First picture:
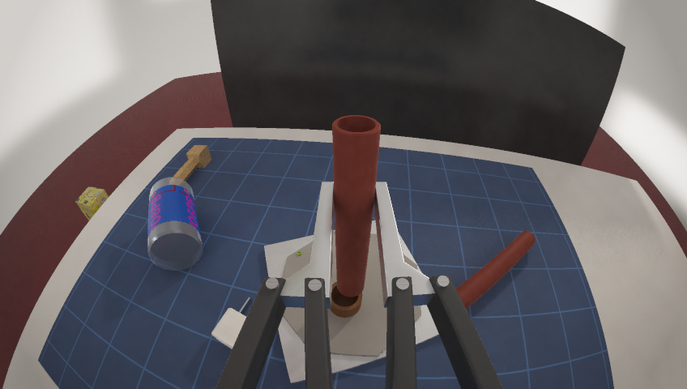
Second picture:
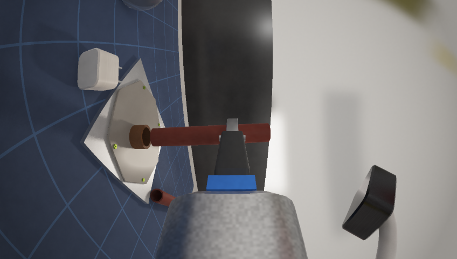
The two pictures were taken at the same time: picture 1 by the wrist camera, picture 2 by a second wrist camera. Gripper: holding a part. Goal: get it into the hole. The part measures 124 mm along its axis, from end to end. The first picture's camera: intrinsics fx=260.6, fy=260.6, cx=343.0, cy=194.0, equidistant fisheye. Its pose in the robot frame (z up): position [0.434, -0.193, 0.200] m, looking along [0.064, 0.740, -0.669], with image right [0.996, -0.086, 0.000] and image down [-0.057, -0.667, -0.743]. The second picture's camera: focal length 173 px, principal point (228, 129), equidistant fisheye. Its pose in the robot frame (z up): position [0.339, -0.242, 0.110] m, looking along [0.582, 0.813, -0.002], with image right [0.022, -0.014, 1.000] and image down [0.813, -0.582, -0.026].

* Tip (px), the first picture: (350, 285)
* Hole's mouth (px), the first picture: (344, 294)
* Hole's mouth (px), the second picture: (146, 136)
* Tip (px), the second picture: (153, 137)
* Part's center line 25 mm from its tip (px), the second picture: (175, 136)
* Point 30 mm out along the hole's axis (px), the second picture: (172, 136)
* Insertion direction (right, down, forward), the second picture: [-1.00, 0.03, 0.00]
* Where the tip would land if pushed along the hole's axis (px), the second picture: (149, 137)
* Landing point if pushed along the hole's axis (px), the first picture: (350, 288)
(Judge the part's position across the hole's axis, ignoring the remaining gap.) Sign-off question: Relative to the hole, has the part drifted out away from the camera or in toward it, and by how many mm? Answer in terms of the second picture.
Out away from the camera, 7 mm
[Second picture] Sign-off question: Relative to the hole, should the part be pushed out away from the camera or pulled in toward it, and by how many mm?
In toward the camera, 7 mm
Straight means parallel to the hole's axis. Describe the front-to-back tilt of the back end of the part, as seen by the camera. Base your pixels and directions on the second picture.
Leaning away from the camera
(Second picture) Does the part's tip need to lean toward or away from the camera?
It needs to lean away from the camera.
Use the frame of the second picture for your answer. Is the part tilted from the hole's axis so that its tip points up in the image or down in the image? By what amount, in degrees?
1.1° down
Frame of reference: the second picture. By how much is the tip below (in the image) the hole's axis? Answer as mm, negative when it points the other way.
+1
